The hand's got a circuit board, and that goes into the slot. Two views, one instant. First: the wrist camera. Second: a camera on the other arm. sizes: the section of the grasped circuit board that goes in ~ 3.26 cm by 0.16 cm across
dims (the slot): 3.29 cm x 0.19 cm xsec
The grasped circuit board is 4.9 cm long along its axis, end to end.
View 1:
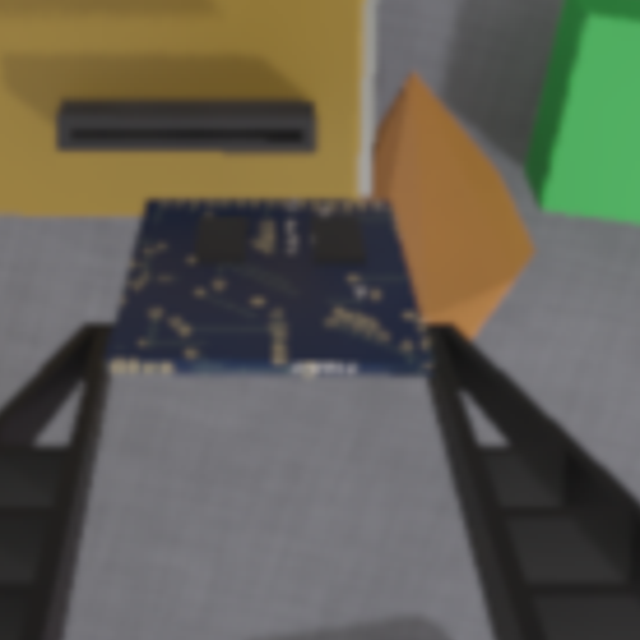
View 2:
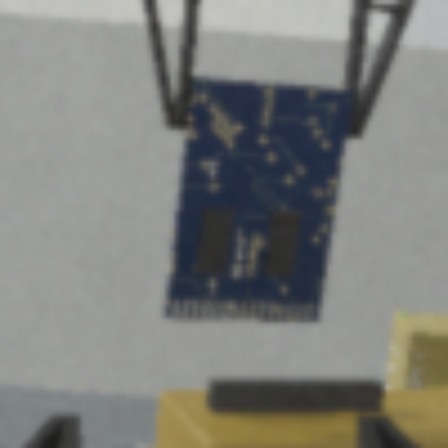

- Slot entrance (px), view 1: [186, 134]
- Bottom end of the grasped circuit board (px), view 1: [268, 203]
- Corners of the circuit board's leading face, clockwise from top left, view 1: [146, 196], [391, 198], [390, 210], [146, 208]
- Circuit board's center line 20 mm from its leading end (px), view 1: [268, 260]
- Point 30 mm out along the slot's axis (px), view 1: [173, 239]
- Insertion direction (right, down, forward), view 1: [0.02, -0.32, 0.95]
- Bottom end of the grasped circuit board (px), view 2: [242, 320]
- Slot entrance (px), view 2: [298, 381]
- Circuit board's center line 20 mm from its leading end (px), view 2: [255, 224]
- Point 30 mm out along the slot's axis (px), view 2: [312, 235]
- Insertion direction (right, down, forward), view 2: [-0.08, 1.00, 0.04]
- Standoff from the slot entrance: 11.6 mm
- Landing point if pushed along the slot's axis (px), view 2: [237, 375]
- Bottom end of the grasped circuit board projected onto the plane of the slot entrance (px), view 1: [268, 165]

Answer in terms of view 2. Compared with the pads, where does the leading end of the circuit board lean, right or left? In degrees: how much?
1.1° left

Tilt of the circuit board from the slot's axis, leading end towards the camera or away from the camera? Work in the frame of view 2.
Away

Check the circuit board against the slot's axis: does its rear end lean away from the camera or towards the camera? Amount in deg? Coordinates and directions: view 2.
7.5° towards

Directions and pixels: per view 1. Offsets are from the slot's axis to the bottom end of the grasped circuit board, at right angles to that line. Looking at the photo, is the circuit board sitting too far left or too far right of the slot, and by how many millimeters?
Too far right, 11.8 mm

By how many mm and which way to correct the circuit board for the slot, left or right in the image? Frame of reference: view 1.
11.8 mm left
